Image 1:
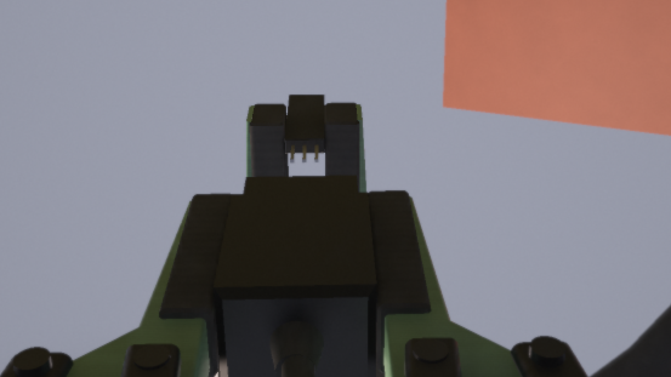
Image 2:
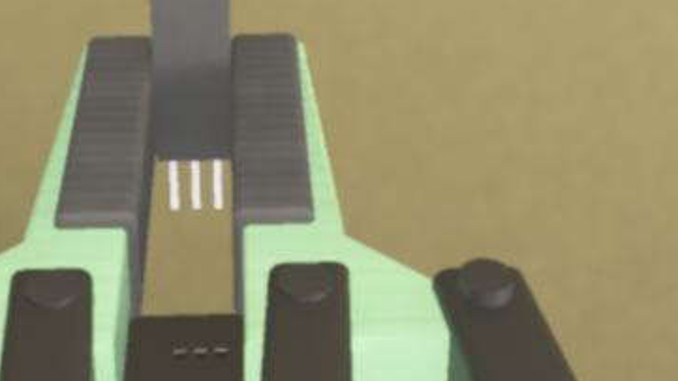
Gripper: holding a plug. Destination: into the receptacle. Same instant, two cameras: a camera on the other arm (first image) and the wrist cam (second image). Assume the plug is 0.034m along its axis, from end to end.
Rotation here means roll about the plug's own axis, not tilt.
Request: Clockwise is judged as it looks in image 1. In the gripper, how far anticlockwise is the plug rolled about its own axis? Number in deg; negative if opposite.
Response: 0.0
